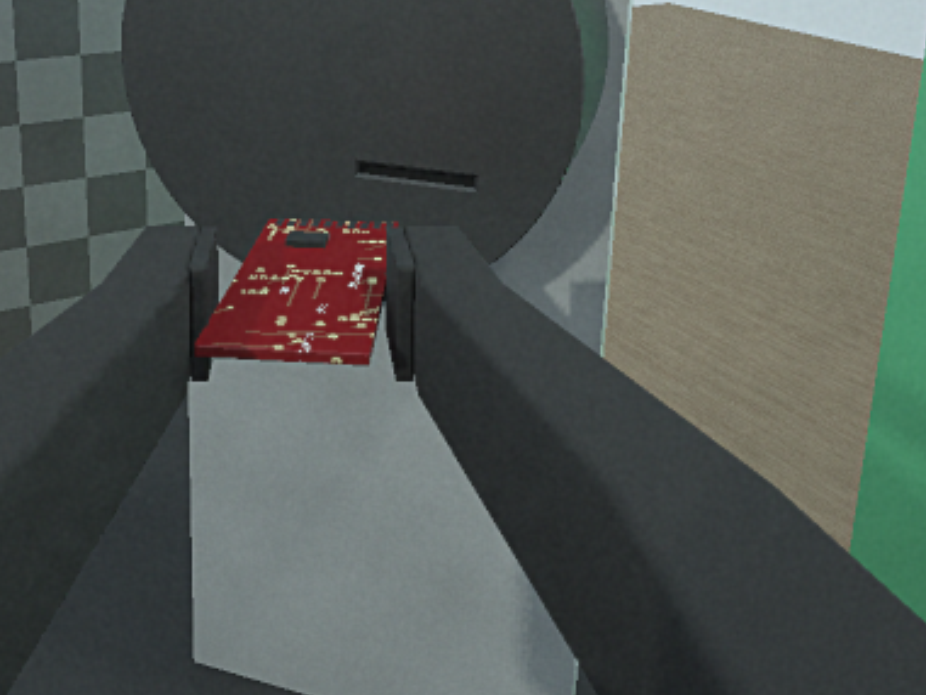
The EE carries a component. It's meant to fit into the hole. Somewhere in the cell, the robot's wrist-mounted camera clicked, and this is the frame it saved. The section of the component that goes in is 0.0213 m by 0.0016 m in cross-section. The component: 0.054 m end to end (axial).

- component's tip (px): (333, 224)
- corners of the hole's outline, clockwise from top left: (357, 163), (474, 177), (474, 189), (357, 174)
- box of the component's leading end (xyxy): [270, 218, 398, 231]
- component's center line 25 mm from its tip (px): (313, 274)
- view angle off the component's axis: 18°
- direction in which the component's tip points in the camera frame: [0.14, -0.19, 0.97]
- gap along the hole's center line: 23 mm
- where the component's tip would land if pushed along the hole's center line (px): (376, 183)
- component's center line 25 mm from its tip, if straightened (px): (275, 282)
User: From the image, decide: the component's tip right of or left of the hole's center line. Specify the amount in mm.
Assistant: 7 mm left
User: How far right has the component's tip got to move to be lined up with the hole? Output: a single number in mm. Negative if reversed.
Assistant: 7
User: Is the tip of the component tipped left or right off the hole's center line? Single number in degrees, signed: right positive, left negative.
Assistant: -13
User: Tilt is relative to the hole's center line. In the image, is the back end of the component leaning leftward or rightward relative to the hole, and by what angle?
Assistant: Rightward, 13°
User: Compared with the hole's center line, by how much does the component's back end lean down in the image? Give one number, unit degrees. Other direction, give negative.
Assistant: -4
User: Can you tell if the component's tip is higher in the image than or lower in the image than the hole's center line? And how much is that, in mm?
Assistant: 2 mm lower
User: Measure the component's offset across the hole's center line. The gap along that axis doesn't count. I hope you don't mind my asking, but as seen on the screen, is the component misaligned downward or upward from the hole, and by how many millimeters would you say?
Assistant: Downward, 2 mm
